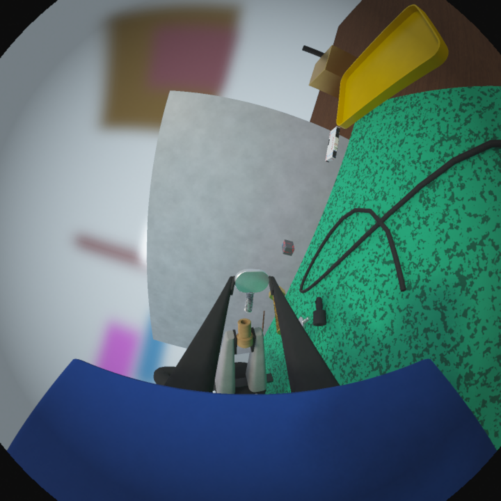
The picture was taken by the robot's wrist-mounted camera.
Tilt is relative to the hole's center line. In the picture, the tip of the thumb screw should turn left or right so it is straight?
right
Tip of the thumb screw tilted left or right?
Left
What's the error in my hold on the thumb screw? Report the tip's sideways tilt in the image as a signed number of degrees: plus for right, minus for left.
-6°
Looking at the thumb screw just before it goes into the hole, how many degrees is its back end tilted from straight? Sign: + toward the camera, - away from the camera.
+4°
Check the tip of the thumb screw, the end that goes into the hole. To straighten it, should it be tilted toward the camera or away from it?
Toward the camera
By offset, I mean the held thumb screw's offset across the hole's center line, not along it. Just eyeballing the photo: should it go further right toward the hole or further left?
It should go further left.
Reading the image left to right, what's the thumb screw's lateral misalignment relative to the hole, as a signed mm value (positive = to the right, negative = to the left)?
+3.1 mm
